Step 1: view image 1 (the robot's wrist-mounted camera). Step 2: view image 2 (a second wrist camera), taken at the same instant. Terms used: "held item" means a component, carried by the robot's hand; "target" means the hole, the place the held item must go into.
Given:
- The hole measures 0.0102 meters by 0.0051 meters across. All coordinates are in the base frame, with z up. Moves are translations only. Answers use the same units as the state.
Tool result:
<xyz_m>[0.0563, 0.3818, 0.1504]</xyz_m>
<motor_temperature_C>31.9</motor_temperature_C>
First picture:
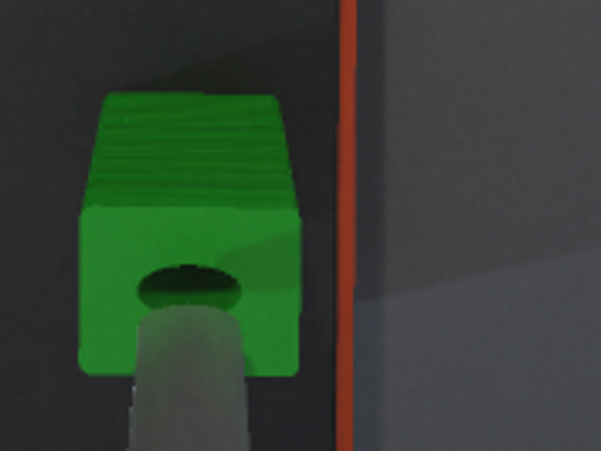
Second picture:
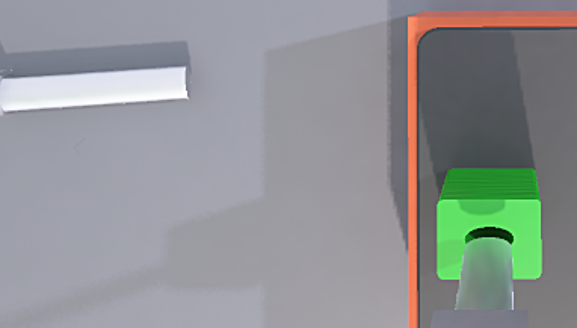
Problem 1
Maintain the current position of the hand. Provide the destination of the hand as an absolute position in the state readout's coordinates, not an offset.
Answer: [0.0563, 0.3818, 0.1504]
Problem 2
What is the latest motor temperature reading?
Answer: 31.9 C
